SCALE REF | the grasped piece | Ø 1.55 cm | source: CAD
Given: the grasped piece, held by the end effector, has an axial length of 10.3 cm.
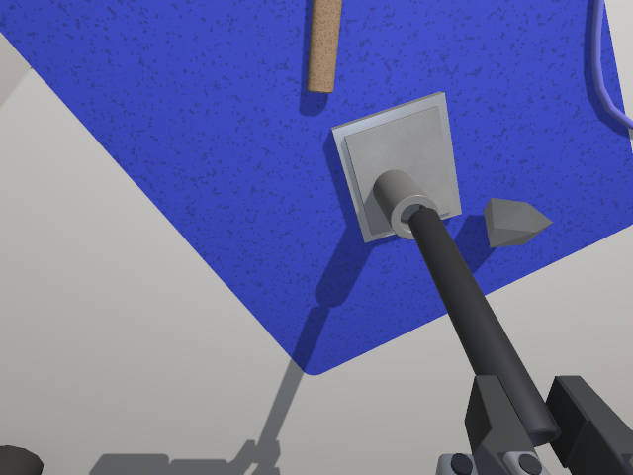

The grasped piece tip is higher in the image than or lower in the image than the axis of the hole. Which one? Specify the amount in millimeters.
higher, 4.9 mm

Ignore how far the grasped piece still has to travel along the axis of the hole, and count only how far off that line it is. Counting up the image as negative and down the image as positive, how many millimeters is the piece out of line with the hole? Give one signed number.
-4.9 mm

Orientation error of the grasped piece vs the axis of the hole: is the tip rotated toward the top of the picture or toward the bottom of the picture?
up

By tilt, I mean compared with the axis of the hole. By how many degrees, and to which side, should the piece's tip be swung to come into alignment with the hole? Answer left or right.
2 degrees, right

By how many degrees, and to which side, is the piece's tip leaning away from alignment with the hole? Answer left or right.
2 degrees, left
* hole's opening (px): (414, 218)
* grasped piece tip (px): (423, 219)
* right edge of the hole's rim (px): (428, 218)
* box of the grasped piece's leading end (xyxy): [408, 207, 438, 231]
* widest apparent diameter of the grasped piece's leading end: 31 px
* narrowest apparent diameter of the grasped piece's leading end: 22 px
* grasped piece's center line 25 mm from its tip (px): (440, 253)
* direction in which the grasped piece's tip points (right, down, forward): [-0.09, -0.66, 0.75]
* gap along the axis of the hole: 13.3 mm
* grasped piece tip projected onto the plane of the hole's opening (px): (415, 210)
